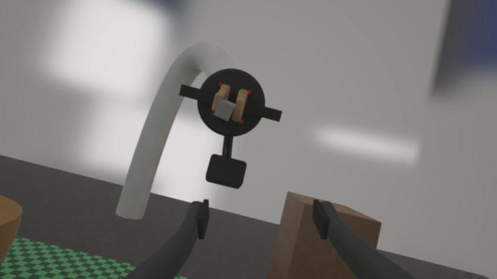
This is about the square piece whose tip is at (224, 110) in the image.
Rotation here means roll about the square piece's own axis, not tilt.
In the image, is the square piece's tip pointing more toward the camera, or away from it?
Toward
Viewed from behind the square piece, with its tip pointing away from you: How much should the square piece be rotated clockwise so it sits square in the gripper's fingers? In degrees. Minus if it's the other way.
10
